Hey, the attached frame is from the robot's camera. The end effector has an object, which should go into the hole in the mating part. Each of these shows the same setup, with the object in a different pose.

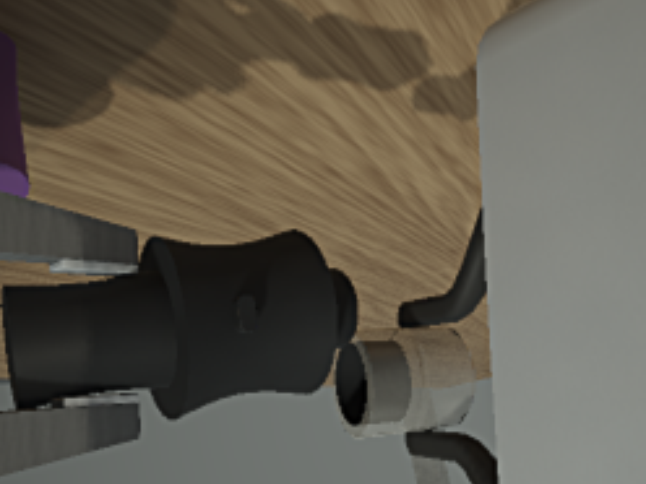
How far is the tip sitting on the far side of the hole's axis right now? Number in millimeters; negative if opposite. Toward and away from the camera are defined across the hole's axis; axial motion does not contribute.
-4
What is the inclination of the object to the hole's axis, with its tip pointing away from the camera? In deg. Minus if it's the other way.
+10.0

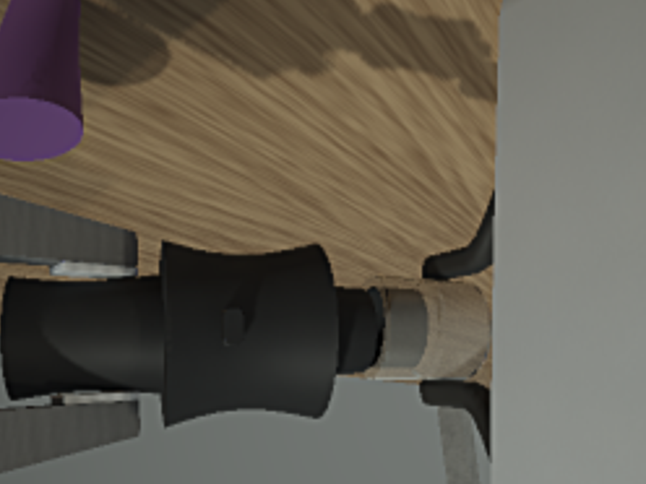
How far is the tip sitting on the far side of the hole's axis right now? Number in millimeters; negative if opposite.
-17
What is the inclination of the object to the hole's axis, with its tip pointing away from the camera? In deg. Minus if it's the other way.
0.0
